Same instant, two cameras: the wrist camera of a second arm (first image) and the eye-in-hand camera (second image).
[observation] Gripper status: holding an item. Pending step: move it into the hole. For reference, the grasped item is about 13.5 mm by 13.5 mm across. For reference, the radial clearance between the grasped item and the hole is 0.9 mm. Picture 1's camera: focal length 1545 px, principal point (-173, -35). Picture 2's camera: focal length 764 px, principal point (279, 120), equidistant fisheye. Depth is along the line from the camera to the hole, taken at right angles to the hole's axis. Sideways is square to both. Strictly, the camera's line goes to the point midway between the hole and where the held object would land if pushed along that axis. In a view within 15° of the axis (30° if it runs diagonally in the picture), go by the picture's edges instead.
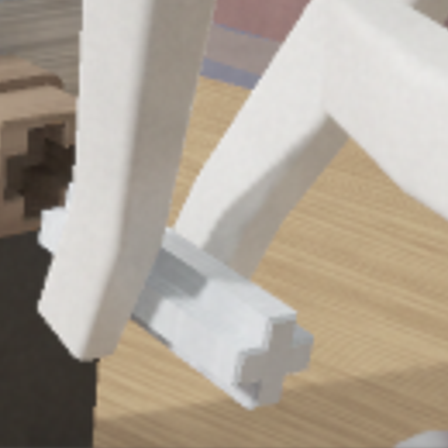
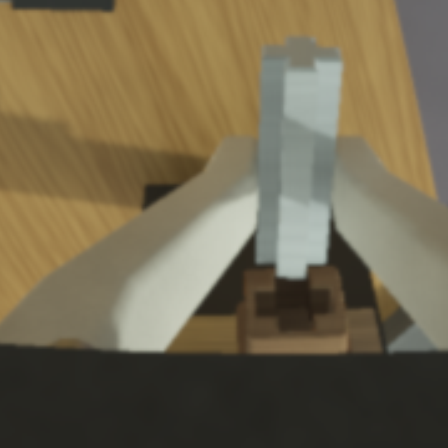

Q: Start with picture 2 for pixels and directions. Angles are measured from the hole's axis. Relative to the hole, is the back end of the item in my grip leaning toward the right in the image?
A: Yes
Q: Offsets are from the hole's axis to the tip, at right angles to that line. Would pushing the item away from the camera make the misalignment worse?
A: Yes
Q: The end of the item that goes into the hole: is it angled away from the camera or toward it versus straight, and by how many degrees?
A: Toward the camera, 3°
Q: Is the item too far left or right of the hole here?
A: left
